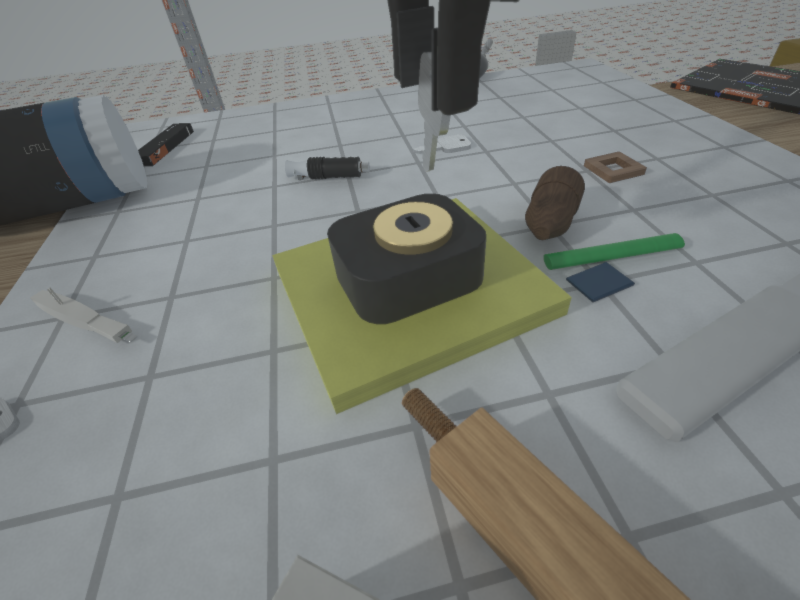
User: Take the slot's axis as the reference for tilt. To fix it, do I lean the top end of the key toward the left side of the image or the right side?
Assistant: Left side

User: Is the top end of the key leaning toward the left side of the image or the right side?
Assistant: Right side

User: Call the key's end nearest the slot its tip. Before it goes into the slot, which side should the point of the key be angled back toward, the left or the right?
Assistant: It should be angled back toward the right.

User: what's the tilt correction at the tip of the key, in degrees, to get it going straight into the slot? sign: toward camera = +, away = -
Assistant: +12.1°

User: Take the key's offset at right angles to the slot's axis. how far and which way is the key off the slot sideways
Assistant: 6.4 mm right

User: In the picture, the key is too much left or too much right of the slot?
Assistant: Too much right

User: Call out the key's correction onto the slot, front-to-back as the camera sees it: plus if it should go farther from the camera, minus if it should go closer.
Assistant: -7.8 mm
